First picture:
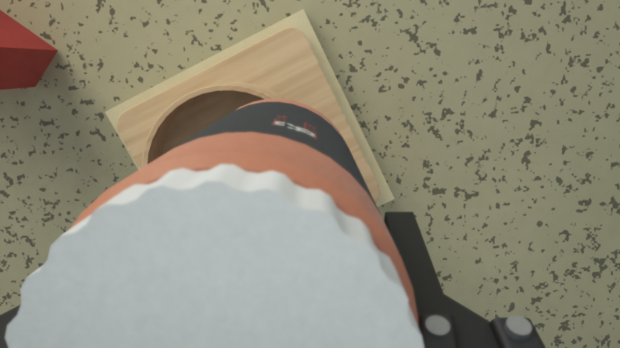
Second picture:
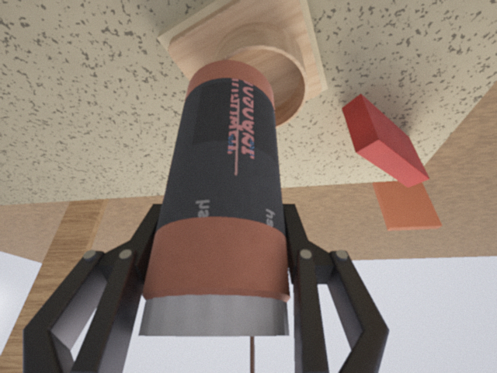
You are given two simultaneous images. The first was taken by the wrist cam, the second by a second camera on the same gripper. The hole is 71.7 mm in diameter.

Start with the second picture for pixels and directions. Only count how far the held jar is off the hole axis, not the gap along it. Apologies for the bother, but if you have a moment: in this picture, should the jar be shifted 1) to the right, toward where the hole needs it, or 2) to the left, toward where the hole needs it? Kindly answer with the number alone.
1
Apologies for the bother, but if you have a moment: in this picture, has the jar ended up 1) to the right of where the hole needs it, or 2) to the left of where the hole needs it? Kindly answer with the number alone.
2
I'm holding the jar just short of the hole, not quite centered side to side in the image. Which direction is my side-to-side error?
Leftward.
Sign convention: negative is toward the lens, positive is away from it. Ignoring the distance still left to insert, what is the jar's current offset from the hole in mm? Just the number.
1
